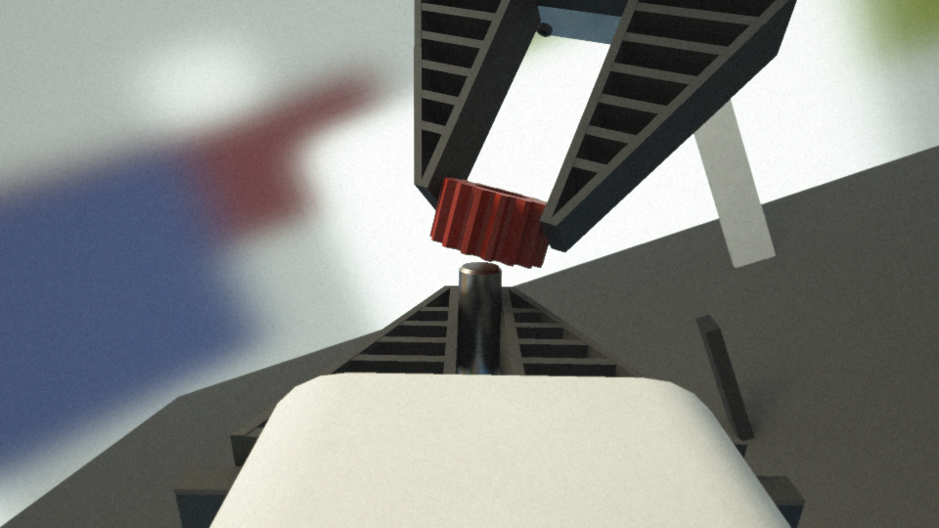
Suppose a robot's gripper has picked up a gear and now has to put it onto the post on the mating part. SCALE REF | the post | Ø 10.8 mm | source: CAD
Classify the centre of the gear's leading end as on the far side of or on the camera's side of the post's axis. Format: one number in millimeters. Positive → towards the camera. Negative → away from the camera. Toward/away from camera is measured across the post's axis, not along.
-2.0

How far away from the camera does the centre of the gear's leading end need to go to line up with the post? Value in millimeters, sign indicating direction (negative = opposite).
-2.0

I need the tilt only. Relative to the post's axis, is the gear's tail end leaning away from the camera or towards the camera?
away

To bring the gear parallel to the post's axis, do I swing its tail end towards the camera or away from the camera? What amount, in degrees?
towards, 3°

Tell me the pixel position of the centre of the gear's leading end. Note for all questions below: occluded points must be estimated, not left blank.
(486, 250)

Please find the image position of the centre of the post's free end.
(480, 266)

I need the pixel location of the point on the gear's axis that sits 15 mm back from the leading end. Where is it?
(501, 191)

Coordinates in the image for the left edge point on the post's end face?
(461, 265)

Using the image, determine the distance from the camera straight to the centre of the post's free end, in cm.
13.6 cm

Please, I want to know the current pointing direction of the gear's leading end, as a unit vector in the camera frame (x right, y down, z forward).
[-0.24, 0.95, 0.20]

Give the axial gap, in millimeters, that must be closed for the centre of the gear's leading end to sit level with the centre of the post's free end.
3.6 mm

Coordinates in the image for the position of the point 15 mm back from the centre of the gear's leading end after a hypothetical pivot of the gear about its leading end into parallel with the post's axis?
(487, 190)

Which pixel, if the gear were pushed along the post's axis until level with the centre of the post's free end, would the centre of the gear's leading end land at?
(485, 264)
